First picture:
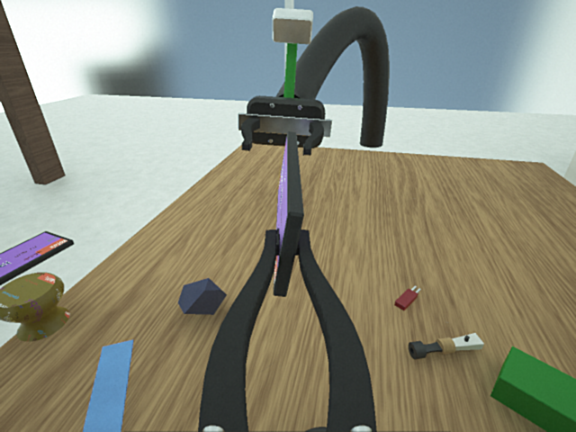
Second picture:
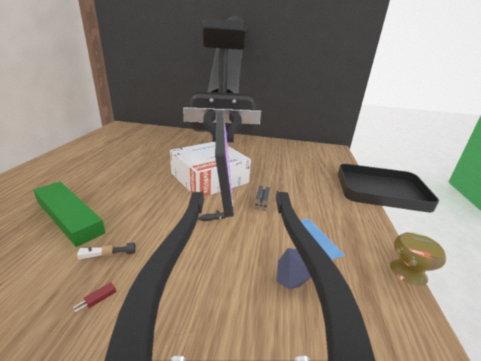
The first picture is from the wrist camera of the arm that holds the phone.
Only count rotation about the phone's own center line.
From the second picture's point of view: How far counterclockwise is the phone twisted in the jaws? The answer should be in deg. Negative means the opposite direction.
9
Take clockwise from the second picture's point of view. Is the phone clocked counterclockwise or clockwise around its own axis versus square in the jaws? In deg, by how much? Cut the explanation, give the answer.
9 degrees counterclockwise
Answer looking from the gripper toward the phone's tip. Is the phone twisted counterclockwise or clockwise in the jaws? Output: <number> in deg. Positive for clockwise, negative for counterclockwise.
9
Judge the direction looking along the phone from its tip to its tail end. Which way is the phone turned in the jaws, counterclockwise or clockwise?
counterclockwise
